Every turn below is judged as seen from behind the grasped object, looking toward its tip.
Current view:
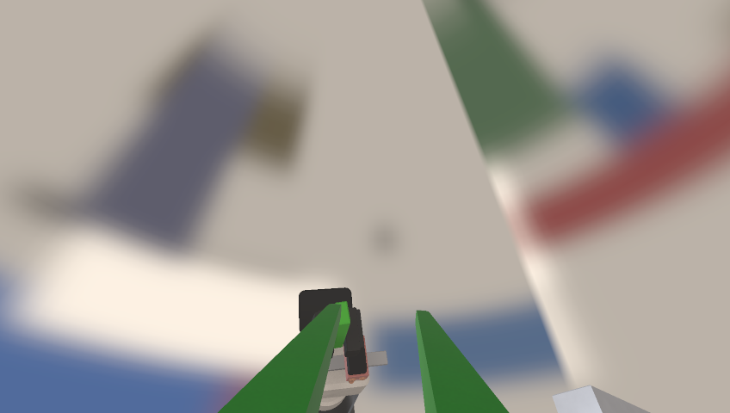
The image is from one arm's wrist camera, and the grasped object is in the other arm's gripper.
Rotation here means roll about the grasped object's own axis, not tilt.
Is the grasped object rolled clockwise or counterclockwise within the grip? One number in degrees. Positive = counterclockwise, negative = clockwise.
-4
